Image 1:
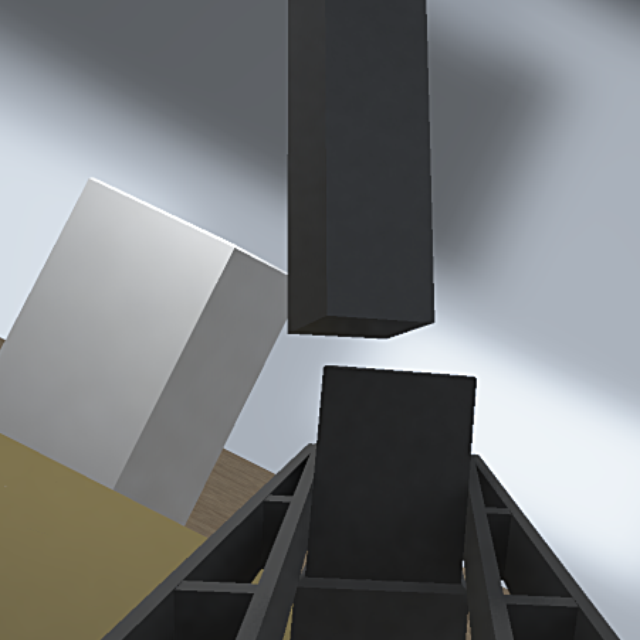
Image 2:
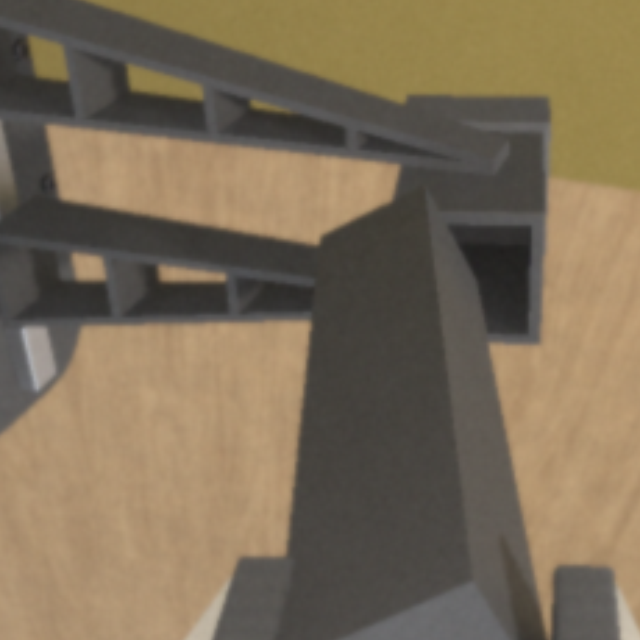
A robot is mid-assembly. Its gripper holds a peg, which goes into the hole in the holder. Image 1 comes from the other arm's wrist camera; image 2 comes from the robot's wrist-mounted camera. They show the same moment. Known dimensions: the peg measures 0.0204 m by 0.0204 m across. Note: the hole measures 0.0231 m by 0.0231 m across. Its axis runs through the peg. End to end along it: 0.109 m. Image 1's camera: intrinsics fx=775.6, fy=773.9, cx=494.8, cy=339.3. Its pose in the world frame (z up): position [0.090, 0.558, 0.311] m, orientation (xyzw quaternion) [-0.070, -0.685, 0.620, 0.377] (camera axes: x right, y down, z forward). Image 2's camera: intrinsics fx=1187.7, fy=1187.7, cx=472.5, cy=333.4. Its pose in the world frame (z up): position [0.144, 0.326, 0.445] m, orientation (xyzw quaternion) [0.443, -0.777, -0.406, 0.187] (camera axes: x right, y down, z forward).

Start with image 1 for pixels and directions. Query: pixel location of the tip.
[359, 328]
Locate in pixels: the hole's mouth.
[401, 370]
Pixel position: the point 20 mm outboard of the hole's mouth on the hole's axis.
[409, 271]
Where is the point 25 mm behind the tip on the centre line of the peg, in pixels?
[358, 198]
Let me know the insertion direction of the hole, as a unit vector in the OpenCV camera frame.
[-0.08, 1.00, -0.05]
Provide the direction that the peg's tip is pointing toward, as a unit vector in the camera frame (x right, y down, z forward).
[0.04, 0.99, -0.15]
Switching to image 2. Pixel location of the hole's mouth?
[467, 280]
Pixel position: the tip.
[399, 258]
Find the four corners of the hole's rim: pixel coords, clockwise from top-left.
[403, 223], [531, 225], [528, 335], [407, 332]
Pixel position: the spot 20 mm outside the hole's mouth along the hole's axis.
[462, 338]
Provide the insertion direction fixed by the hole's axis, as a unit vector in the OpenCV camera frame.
[0.04, -0.53, 0.85]
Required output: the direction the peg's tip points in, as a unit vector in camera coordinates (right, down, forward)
[-0.08, -0.44, 0.90]
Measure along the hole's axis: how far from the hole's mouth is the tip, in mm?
7.2 mm
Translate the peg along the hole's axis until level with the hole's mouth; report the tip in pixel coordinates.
[402, 239]
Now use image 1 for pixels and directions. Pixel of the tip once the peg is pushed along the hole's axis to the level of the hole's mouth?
[356, 367]
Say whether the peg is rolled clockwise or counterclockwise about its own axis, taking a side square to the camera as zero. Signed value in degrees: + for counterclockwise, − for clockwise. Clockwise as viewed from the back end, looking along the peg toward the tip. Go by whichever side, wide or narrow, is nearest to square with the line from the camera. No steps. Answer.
23
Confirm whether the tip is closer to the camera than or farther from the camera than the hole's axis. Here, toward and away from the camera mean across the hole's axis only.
closer
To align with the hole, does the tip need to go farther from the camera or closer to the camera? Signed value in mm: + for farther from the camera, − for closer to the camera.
11.5
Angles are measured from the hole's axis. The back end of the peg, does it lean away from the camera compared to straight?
Yes
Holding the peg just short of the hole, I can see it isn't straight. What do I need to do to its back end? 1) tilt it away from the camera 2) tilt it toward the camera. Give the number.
2
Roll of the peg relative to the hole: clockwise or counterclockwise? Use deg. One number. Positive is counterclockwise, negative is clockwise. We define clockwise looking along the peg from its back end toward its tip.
26
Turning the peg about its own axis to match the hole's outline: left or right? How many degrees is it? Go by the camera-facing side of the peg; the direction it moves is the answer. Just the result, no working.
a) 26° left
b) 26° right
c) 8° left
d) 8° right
a
